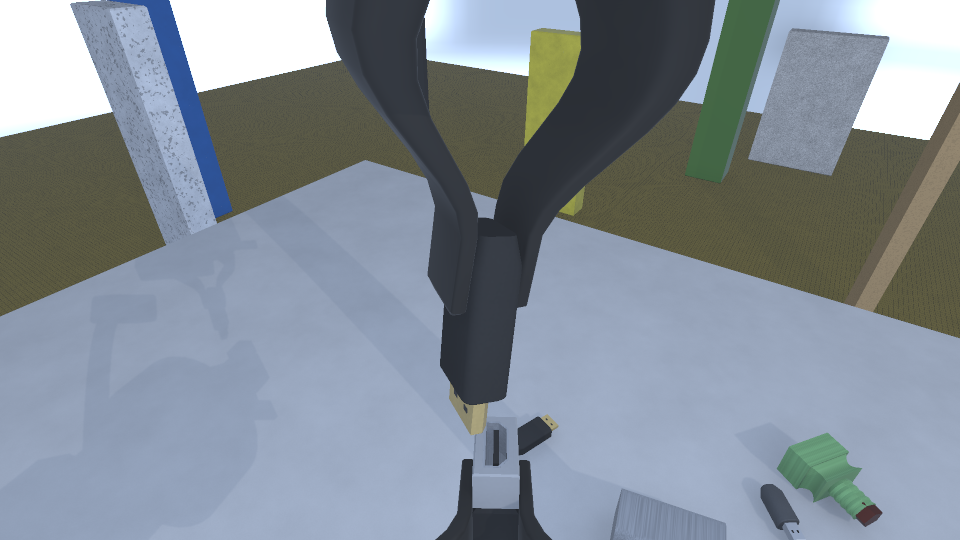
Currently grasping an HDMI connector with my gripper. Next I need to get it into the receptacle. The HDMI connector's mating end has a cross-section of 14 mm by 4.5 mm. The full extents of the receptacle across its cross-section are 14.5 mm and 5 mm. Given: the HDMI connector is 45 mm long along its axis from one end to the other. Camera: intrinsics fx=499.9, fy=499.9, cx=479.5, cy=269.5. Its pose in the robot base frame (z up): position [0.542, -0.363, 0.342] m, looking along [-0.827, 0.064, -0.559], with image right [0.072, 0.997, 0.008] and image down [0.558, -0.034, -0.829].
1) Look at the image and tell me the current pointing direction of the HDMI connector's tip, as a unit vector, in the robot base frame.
[0.24, -0.10, -0.97]
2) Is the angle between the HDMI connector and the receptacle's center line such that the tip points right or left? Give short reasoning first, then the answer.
Tip at (468, 415)
30 mm back along its center line: (479, 294)
If it were straight, that would be at (466, 297)
The difference has a component of 13.5 px right
At about 4.83 px/mm, that's 13.5 / 4.83 = 2.8 mm
Its back end leans asin(2.8 / 30) = 5° that way, so its tip points left
Answer: left
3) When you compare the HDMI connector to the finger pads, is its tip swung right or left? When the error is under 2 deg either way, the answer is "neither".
neither
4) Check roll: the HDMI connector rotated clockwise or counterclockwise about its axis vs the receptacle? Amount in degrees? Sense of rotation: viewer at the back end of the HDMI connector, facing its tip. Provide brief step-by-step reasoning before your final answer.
Across its tip, its midline runs from (459, 416) to (477, 413)
Matched to the receptacle, that would run from (458, 414) to (478, 416)
So it's rolled about 25° counterclockwise
Answer: 25 deg counterclockwise
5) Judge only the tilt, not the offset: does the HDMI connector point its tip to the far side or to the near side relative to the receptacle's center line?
near side
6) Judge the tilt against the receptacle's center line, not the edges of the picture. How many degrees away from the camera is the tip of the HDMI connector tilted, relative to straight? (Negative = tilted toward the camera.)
-4°
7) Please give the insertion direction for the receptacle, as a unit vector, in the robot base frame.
[0.19, 0.00, -0.98]
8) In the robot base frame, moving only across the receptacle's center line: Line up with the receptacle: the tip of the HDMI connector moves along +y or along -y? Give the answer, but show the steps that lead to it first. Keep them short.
Move right ≈ 6.5 mm, along [0.07, 1.00, 0.01]
Move to the far side ≈ 2.0 mm, along [-0.98, 0.07, -0.19]
y: 6.5 × 1.0 + 2.0 × 0.07 = 6.6 mm
Answer: +y
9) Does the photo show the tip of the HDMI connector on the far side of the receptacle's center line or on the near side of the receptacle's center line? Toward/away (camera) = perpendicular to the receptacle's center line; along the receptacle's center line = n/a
near side
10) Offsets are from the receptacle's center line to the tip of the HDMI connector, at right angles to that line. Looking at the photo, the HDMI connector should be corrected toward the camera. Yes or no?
No
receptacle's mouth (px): (496, 443)
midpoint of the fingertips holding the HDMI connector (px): (474, 297)
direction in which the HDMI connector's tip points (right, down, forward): [-0.09, 0.94, 0.33]
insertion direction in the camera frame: [0.01, 0.92, 0.39]
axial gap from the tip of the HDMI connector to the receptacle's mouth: 10.0 mm
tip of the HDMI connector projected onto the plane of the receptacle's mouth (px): (468, 449)
